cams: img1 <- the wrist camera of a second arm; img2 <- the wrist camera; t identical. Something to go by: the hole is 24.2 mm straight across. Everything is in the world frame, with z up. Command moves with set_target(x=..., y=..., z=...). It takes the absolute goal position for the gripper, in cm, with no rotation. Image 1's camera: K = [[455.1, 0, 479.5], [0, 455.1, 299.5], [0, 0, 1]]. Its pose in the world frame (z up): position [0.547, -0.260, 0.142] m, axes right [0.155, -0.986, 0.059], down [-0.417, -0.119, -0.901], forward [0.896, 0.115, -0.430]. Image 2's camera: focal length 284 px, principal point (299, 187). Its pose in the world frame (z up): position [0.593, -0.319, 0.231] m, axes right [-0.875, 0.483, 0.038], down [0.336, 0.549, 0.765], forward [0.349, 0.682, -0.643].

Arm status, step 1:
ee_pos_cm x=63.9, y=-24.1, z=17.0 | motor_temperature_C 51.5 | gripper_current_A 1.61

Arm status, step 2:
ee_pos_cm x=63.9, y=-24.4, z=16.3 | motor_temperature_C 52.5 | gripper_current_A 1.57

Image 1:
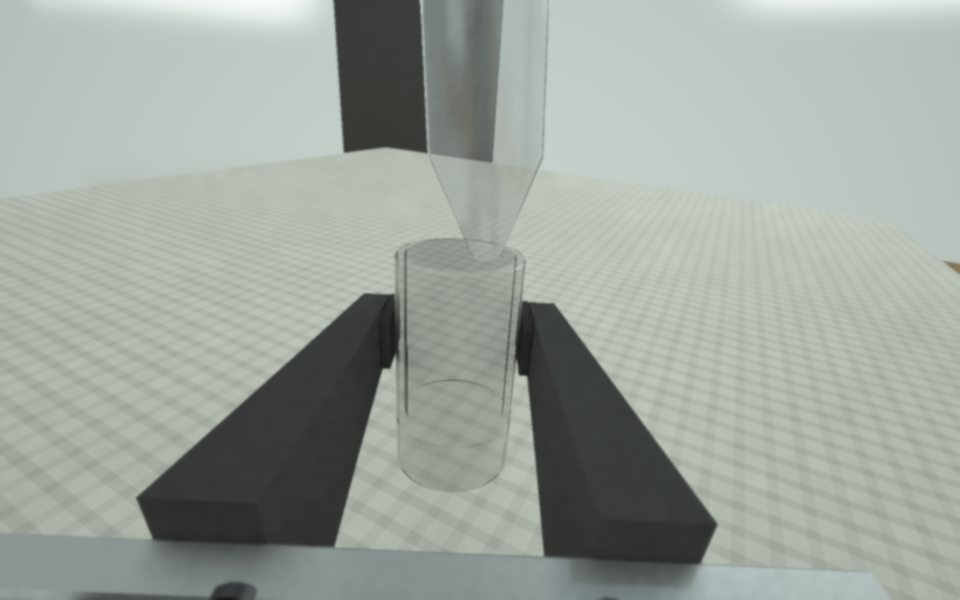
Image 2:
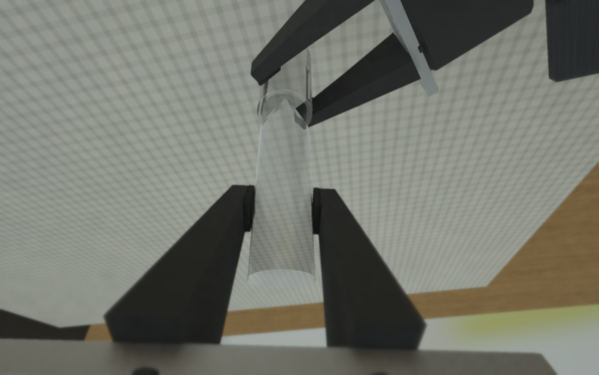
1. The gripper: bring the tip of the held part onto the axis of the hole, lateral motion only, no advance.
set_target(x=64.3, y=-23.8, z=16.3)
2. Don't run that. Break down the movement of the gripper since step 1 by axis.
x=0.0, y=-0.3, z=-0.7
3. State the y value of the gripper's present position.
-24.4
